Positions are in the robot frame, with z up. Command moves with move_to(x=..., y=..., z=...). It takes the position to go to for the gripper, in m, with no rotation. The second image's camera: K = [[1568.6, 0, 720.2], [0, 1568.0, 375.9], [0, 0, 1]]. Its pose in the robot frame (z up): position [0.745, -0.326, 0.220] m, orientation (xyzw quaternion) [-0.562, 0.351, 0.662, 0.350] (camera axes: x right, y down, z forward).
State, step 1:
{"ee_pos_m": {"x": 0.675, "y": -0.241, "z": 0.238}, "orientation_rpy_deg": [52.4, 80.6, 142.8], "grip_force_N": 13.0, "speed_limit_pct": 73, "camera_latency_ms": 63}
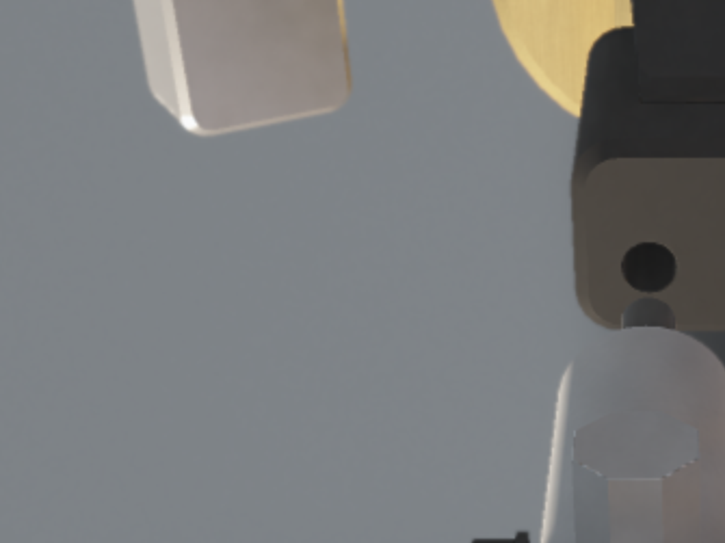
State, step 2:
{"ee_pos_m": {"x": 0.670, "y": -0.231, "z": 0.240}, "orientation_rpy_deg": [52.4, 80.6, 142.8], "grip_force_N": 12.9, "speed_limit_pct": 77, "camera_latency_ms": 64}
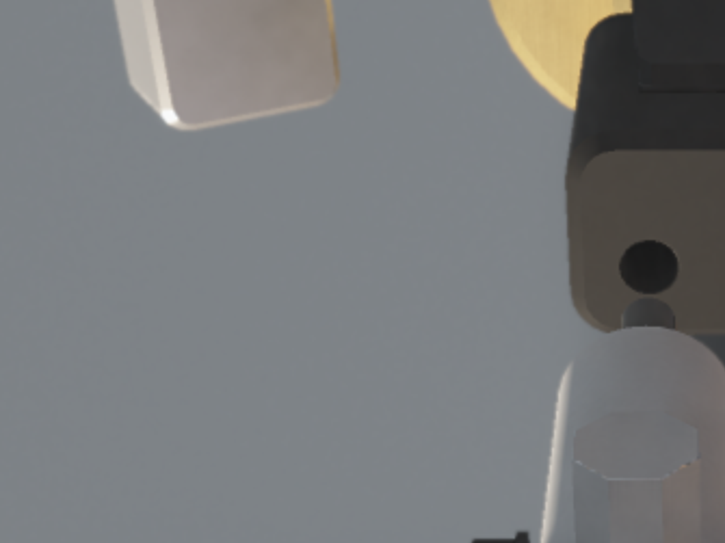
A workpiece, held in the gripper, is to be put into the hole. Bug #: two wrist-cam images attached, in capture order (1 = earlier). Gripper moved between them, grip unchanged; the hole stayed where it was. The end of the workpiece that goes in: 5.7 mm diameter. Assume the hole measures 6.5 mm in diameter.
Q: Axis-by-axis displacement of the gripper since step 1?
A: {"x": -0.005, "y": 0.010, "z": 0.002}
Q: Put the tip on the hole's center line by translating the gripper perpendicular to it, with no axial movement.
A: move_to(x=0.670, y=-0.231, z=0.240)
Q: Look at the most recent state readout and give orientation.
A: [52.4, 80.6, 142.8]
